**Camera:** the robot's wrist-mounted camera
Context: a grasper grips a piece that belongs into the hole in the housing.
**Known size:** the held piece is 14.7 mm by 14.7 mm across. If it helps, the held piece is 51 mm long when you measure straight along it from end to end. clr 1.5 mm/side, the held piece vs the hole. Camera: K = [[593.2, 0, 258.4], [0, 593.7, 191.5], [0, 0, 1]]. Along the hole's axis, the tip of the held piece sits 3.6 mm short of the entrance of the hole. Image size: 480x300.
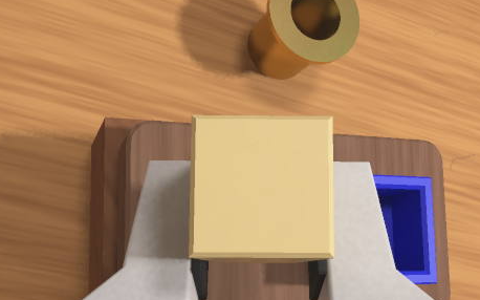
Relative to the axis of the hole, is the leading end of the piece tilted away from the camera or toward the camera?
away

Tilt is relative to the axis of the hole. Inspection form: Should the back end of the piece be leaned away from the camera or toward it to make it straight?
The back end should be leaned 20° away from the camera.

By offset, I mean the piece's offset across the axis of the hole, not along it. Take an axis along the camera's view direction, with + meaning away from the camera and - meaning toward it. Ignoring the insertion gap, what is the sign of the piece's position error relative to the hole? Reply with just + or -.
-

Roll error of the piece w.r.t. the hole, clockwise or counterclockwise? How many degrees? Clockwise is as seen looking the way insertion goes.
clockwise, 1 deg
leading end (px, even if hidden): [257, 222]
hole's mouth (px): [389, 229]
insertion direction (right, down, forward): [-0.36, 0.13, 0.92]
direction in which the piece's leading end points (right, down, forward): [-0.01, 0.13, 0.99]
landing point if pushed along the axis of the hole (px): [250, 224]
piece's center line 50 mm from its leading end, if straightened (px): [419, 185]
